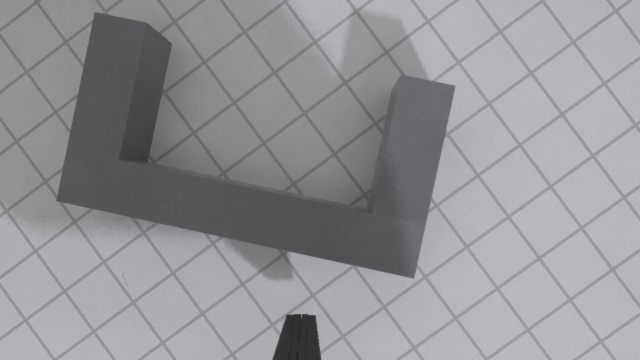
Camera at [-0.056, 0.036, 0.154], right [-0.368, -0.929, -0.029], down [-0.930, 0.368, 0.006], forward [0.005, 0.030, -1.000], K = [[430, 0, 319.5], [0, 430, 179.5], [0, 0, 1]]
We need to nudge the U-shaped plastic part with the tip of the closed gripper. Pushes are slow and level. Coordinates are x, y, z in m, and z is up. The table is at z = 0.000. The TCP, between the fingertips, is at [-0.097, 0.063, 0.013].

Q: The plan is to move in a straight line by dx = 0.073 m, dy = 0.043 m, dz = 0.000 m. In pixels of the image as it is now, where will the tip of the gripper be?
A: [100, 166]

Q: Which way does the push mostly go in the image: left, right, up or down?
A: left

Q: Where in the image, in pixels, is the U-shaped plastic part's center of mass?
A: [253, 172]

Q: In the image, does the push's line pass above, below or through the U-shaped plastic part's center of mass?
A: Below it

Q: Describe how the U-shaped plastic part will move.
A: It slides, and turns clockwise by about 10° (seen from above).
